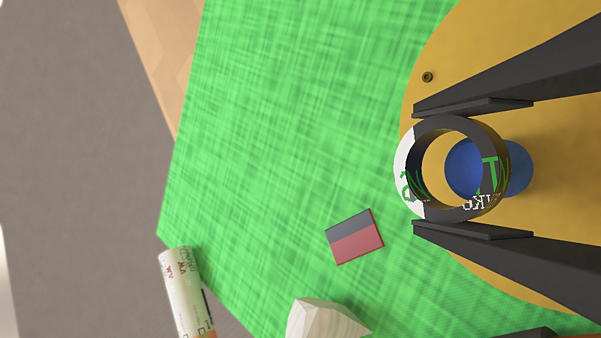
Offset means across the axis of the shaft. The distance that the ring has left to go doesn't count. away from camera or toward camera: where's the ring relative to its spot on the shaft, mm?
away from camera, 3.9 mm
